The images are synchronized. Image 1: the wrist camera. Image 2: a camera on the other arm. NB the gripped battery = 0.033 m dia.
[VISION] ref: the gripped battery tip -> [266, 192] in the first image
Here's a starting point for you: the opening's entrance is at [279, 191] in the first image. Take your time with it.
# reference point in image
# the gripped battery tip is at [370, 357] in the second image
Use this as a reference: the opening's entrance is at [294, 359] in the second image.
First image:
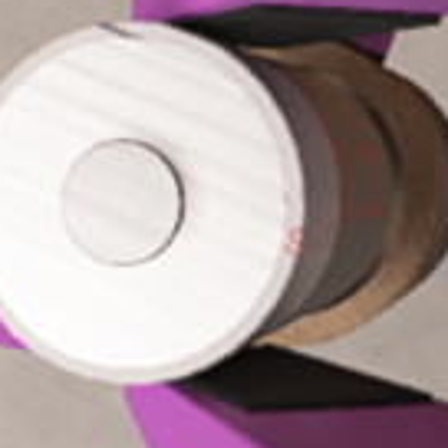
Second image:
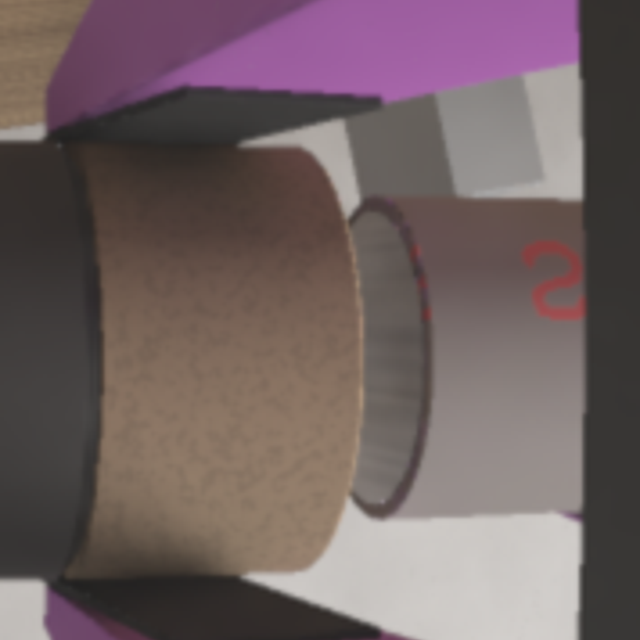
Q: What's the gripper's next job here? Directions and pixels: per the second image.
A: It's lined up and straight, so slide it straight in.
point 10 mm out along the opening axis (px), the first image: [263, 192]
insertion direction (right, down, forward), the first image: [0.32, 0.04, 0.95]
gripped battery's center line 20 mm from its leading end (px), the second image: [546, 355]
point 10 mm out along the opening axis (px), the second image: [387, 358]
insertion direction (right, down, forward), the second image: [-0.99, 0.00, -0.11]
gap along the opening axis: 8.1 mm
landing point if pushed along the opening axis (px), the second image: [294, 358]
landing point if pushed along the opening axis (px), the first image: [279, 190]
